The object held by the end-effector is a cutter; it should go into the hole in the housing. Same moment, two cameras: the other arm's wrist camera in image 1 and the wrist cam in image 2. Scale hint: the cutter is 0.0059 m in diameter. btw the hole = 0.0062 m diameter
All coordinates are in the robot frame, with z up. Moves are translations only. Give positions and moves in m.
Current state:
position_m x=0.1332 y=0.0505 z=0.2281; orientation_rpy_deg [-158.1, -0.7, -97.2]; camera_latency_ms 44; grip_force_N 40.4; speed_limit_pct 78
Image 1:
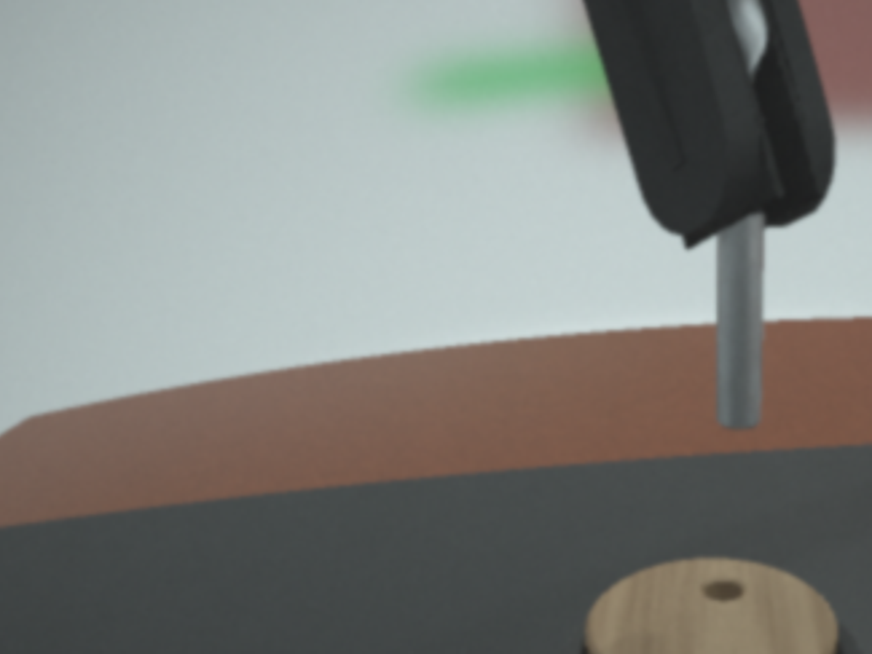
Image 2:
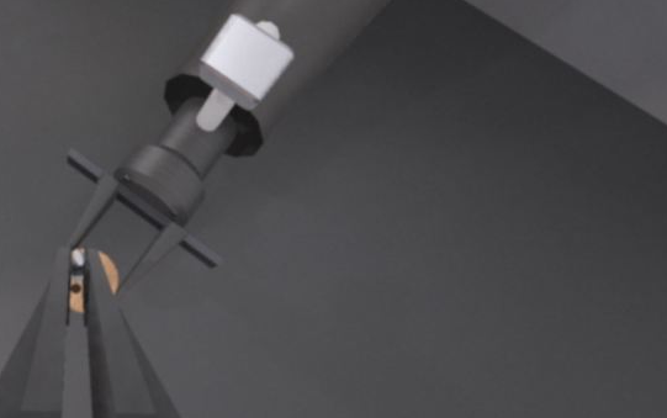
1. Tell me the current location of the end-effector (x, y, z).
x=0.1332 y=0.0505 z=0.2281
